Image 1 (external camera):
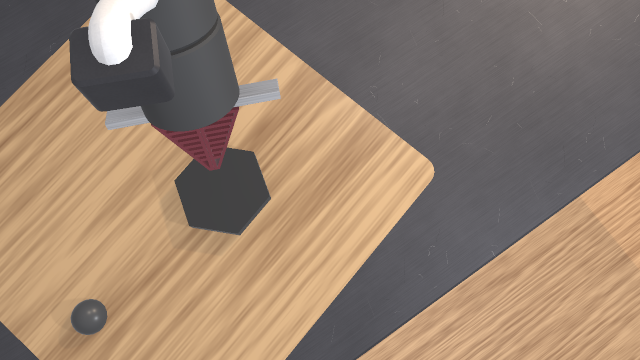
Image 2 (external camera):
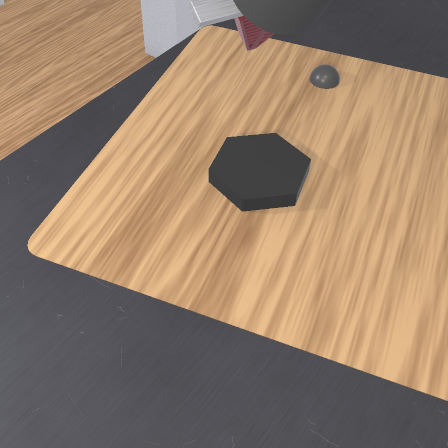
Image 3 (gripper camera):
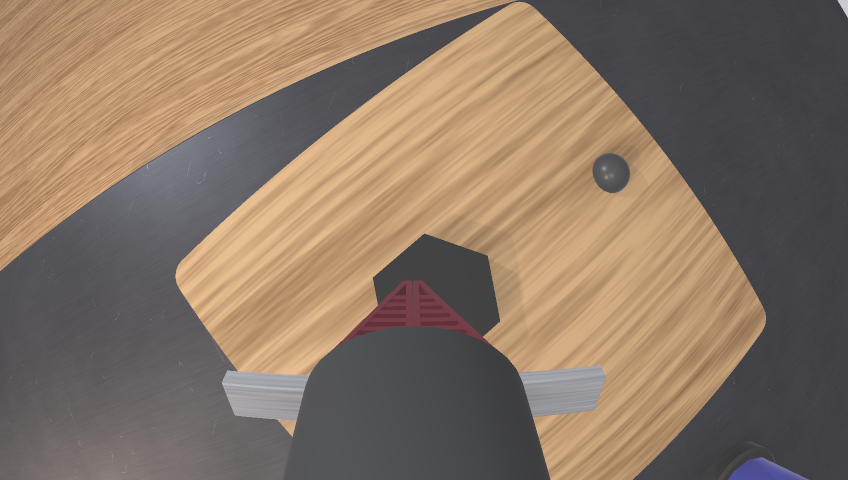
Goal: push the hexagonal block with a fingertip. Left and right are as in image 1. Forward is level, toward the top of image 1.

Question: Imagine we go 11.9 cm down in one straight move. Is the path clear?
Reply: No.
